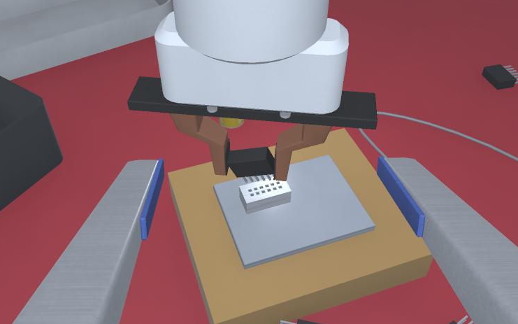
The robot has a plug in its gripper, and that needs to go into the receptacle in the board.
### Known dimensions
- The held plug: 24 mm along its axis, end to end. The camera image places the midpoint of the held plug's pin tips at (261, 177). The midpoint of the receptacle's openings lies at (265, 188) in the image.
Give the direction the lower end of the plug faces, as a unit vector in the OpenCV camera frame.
[0.36, 0.58, 0.73]
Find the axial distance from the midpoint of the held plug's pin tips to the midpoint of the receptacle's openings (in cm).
1.32
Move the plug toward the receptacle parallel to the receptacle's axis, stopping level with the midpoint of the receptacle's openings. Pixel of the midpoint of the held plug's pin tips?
(261, 192)
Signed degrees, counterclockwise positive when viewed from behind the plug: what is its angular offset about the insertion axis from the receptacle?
-27
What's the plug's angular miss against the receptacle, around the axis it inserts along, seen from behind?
27 degrees clockwise
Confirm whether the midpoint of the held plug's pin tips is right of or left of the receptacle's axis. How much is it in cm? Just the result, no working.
0.21 cm left
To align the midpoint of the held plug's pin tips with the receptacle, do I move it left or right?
Right
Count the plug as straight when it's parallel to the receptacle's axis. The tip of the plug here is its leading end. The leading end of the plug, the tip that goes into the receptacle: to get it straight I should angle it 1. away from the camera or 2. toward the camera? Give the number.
2
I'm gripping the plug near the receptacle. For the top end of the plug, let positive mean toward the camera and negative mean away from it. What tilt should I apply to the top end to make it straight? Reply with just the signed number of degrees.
-11
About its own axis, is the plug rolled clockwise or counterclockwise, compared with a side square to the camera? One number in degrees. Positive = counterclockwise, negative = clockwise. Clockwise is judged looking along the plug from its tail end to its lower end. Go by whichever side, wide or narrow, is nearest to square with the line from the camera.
-33
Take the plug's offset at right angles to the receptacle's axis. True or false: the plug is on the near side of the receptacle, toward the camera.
True
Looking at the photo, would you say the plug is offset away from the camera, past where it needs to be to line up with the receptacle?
No
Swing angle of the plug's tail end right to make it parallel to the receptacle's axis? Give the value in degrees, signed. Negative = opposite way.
19
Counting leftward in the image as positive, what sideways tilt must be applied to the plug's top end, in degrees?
-19°
